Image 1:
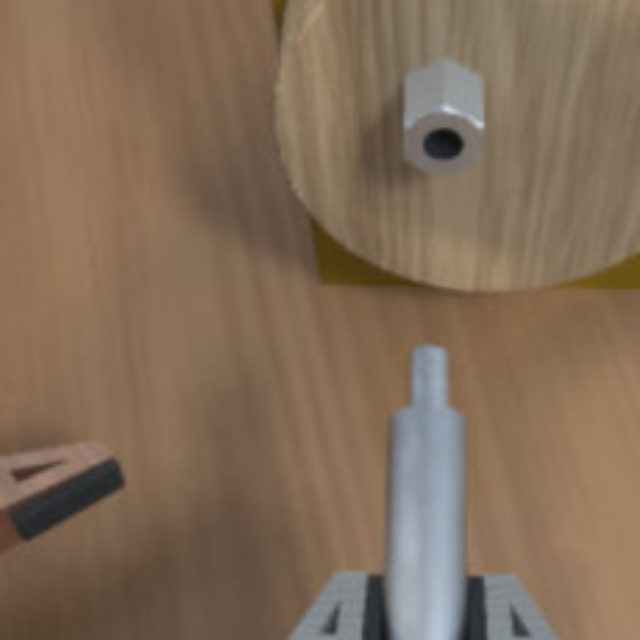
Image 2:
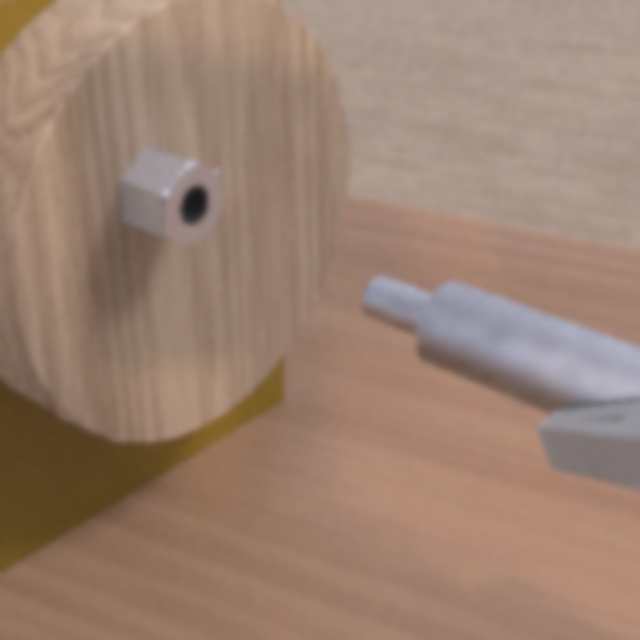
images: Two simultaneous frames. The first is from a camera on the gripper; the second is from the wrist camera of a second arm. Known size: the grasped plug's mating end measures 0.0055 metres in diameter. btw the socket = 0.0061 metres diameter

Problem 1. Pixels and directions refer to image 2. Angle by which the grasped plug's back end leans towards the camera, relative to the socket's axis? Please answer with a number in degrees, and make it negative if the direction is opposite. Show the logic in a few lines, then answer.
If it were straight, the grasped plug would be seen about 57° from end-on
It's seen about 57° from end-on
Its back end leans 57 - 57 = 0°
So: 0
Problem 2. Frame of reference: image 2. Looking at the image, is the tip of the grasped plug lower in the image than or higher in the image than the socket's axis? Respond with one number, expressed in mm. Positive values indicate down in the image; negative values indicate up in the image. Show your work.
Tip at x=370, y=294, socket at x=194, y=205
Gap along the axis ≈ 33.9 mm
Pushed straight in, it lands at x=187, y=223
Its miss has a component of 19.6 px down in the image
Scale that way ≈ 6.99 px/mm
Offset = 19.6 / 6.99 = 2.8 mm
So: 2.8
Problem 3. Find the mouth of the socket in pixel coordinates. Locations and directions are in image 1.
x=443, y=144
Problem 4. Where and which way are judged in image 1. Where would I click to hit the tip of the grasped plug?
x=428, y=352
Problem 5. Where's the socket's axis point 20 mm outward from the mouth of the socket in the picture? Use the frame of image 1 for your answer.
x=442, y=257
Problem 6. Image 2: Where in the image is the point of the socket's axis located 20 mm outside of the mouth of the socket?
x=297, y=243
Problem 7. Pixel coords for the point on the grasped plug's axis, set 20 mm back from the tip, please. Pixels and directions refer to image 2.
x=504, y=346
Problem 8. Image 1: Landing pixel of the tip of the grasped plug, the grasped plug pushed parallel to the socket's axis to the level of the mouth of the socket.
x=431, y=156
